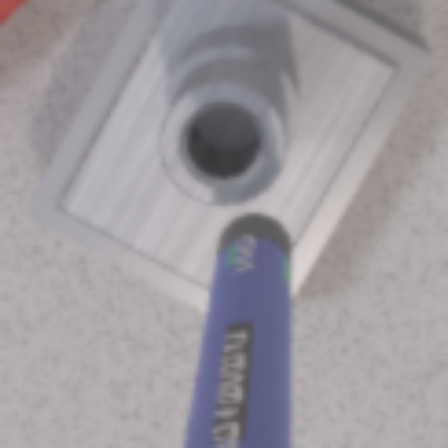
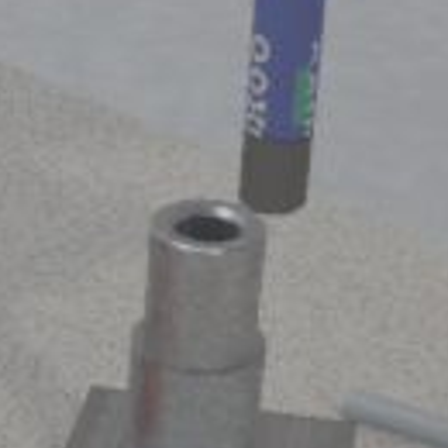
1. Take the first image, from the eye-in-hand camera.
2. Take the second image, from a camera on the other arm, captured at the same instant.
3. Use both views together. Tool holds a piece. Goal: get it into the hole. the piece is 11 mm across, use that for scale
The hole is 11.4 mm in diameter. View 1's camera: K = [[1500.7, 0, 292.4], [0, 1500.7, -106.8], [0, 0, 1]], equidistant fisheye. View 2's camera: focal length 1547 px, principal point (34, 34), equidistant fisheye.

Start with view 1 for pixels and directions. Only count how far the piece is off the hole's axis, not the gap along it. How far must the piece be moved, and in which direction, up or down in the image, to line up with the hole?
13.3 mm up
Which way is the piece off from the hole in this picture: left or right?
right
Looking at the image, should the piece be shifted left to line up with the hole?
Yes
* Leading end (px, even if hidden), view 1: (255, 246)
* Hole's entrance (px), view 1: (223, 145)
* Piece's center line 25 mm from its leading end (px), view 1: (250, 299)
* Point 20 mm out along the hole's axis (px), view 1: (216, 176)
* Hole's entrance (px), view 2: (208, 223)
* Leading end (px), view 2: (271, 203)
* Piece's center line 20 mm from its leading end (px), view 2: (282, 86)
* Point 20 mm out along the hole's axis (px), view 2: (217, 113)
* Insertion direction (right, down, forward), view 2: [-0.03, 0.94, 0.34]
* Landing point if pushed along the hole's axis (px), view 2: (266, 256)
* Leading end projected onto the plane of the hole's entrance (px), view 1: (256, 228)
